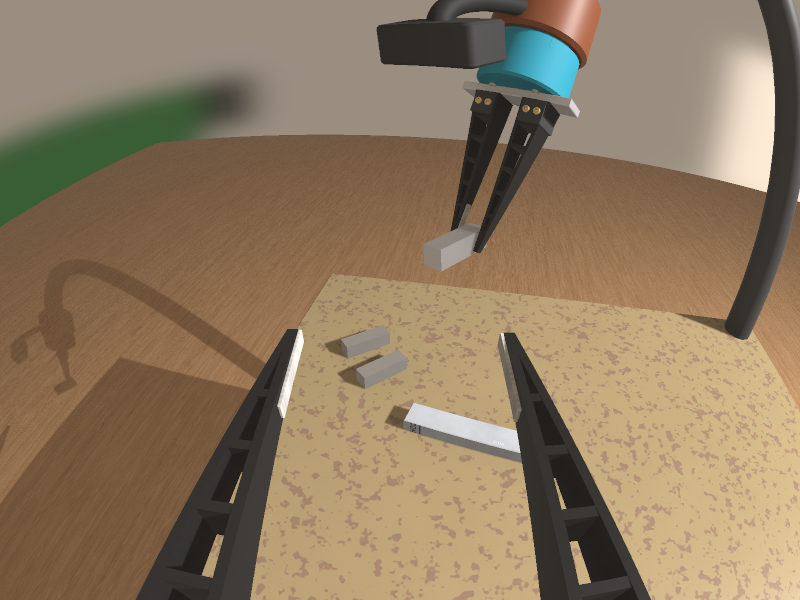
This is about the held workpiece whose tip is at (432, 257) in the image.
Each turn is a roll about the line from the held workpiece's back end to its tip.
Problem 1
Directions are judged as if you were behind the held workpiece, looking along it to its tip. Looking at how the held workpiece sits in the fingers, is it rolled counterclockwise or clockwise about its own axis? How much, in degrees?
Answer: 6° clockwise
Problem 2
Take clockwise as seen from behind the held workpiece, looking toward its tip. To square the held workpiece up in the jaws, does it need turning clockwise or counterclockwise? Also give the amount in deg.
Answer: 6° counterclockwise
